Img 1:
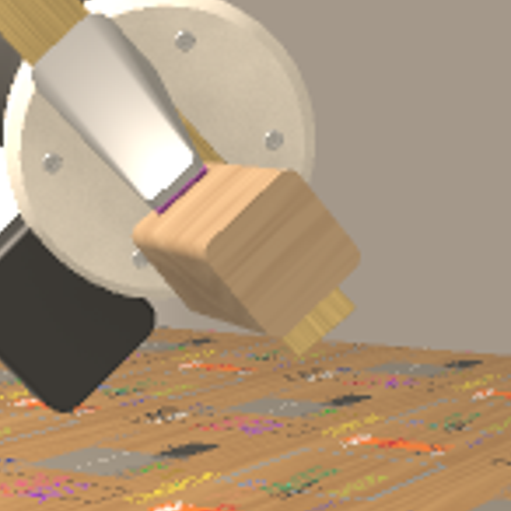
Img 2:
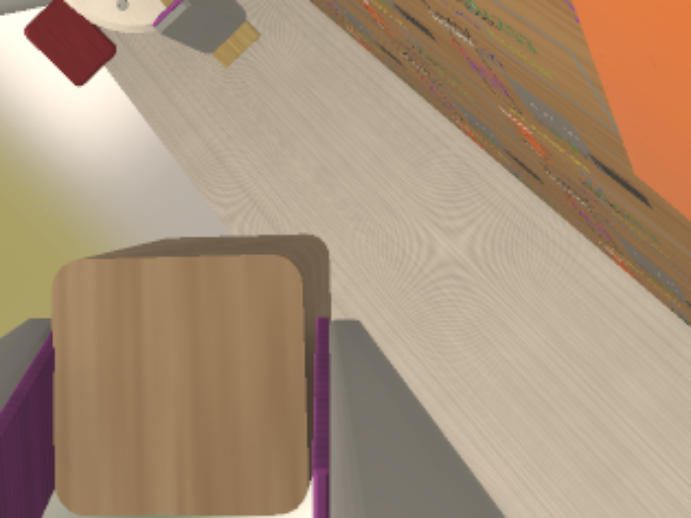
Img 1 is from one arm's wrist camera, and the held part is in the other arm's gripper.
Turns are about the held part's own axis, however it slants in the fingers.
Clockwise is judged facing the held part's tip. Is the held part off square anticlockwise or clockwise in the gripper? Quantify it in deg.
2° clockwise
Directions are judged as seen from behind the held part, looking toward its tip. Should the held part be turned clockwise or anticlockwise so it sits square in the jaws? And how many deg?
2° clockwise
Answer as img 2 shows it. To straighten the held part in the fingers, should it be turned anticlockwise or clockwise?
clockwise
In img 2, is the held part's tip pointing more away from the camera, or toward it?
away
